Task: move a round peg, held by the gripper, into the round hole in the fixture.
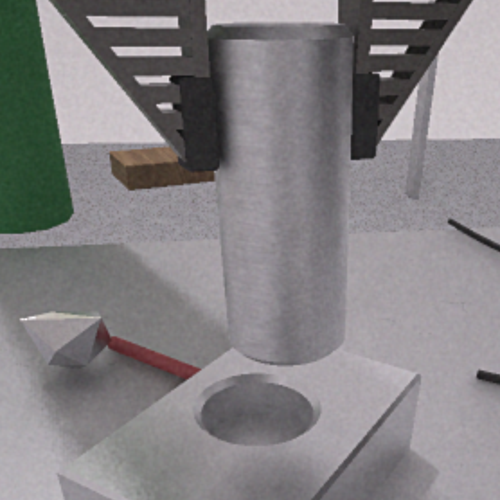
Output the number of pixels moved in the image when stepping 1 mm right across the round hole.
3.5
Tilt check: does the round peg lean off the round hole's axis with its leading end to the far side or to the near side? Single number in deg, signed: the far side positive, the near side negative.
-2
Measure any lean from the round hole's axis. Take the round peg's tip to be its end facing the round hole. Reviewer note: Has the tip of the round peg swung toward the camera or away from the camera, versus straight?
The tip has swung 2° toward the camera.
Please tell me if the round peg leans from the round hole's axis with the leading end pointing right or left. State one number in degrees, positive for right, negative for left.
2
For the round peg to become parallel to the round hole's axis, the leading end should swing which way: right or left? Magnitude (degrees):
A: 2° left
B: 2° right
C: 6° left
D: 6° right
A
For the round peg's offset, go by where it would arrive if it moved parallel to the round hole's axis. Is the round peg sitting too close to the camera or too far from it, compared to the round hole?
Too close
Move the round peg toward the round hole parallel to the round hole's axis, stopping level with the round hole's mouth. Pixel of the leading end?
(286, 418)
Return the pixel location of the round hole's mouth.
(257, 406)
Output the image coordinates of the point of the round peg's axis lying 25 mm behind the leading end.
(284, 245)
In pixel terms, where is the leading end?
(287, 341)
